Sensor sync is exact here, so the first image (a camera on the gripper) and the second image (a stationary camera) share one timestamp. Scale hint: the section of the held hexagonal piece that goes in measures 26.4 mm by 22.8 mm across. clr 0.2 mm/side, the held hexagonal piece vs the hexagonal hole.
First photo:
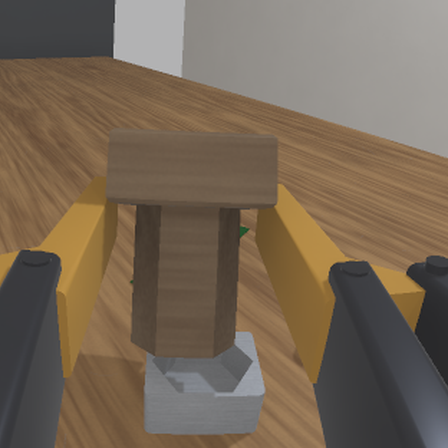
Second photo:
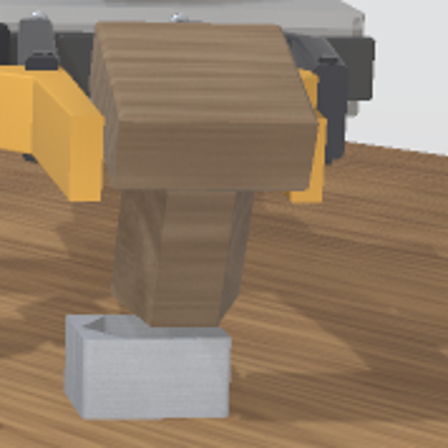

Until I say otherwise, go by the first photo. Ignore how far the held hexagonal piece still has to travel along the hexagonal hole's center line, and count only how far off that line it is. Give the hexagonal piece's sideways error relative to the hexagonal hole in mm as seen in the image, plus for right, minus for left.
-5.5 mm
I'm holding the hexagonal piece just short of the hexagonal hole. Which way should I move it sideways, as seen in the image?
Right.
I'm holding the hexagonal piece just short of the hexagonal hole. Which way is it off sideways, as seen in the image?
Left.
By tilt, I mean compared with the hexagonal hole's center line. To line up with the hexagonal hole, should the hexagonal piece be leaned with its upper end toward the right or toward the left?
Its upper end should be leaned toward the right.
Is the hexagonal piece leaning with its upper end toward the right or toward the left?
Its upper end is leaning toward the left.
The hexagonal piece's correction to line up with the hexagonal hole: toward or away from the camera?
Away
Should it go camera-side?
No.
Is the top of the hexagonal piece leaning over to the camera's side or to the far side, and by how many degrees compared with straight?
To the far side, 24.8 degrees.
